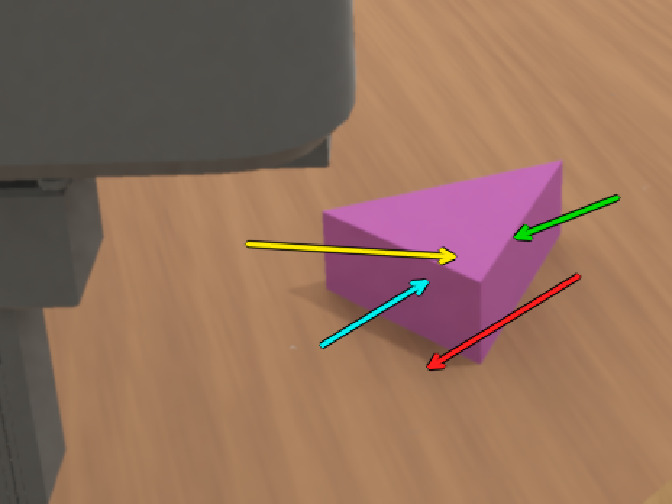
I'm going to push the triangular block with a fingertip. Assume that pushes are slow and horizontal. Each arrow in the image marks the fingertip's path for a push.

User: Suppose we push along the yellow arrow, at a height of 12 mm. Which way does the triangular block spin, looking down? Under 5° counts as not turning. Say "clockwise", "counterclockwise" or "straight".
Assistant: counterclockwise
